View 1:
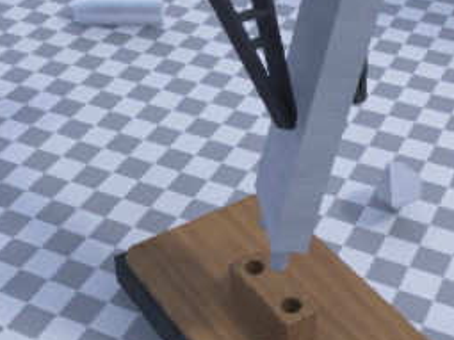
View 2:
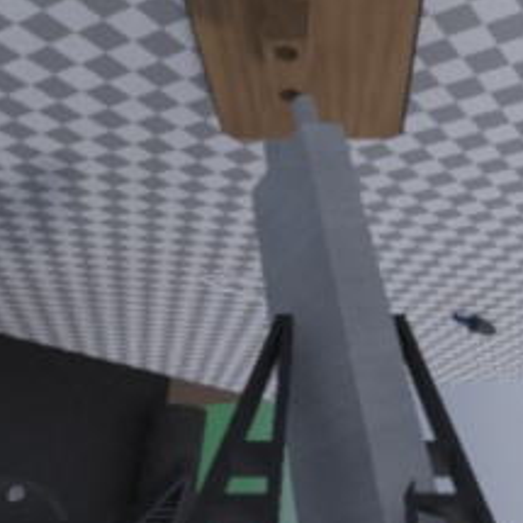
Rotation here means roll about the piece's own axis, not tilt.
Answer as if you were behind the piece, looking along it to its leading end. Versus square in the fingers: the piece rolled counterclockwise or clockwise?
Clockwise

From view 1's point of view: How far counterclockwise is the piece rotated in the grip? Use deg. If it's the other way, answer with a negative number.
-26

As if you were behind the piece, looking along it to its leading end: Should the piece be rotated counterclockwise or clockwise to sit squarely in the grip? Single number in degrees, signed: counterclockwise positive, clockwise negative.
26

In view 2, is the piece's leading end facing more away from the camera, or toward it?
Away

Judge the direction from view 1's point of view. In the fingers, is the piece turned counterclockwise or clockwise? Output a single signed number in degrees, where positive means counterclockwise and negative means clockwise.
-26
